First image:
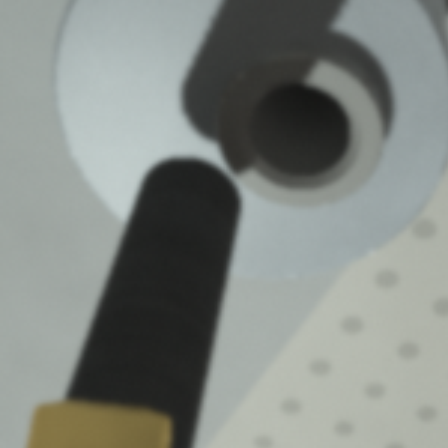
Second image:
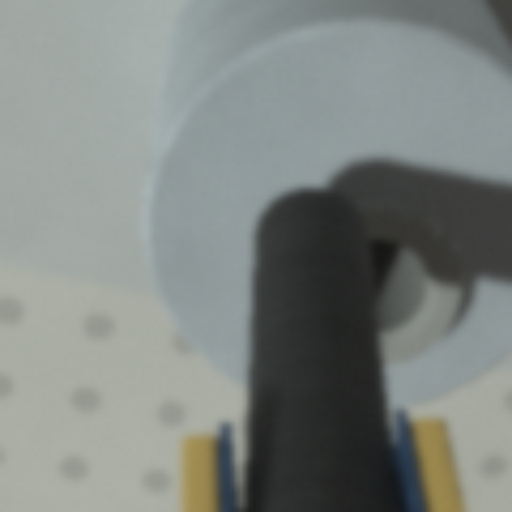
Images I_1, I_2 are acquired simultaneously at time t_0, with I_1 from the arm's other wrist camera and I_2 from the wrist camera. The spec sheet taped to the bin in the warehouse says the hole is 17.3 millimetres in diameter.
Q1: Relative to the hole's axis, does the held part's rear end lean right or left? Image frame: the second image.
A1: Left
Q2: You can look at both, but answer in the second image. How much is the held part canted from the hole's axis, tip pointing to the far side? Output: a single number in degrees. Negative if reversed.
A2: 0
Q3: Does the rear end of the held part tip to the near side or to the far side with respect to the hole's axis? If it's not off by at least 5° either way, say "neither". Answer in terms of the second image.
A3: neither
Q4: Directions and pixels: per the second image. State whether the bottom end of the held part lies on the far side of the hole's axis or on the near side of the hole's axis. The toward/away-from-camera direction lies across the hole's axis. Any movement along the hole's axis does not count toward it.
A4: Near side
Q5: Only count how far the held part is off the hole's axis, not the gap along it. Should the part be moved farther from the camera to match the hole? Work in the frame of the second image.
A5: Yes
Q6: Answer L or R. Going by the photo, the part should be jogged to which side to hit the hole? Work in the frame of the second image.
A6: R
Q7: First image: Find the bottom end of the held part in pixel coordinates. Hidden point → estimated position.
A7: (192, 195)
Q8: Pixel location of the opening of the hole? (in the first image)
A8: (300, 136)
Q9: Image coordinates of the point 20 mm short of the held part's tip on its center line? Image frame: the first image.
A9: (171, 270)
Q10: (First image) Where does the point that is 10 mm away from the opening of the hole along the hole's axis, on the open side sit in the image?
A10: (296, 167)
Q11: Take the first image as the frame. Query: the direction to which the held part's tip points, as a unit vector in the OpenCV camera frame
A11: [0.01, -0.68, 0.73]
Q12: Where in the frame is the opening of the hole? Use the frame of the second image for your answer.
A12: (375, 293)
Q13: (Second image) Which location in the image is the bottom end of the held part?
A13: (311, 235)
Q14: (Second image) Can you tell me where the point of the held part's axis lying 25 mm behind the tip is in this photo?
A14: (314, 319)
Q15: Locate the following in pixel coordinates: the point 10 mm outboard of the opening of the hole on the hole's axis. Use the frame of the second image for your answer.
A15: (381, 324)
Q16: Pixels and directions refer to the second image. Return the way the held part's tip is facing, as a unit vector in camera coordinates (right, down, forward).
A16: [-0.05, -0.53, 0.84]
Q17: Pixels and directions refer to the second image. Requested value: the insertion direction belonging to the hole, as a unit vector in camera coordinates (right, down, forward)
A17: [-0.08, -0.53, 0.84]
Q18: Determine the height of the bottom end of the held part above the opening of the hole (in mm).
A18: 9.2
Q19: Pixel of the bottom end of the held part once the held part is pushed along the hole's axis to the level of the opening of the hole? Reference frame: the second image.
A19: (308, 208)
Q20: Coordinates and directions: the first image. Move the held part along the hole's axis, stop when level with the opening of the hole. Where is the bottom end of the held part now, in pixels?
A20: (200, 166)
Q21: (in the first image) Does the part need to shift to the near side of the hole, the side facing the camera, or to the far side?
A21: near
